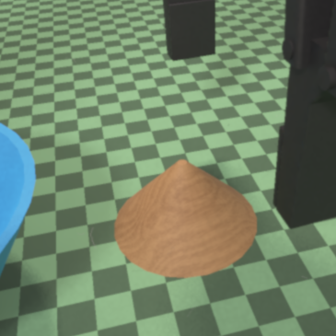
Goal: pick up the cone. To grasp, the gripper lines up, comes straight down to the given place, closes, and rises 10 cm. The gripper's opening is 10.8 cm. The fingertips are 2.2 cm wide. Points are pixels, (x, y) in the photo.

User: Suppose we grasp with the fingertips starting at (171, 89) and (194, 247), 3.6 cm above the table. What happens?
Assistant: The fingers miss it, and close on air.
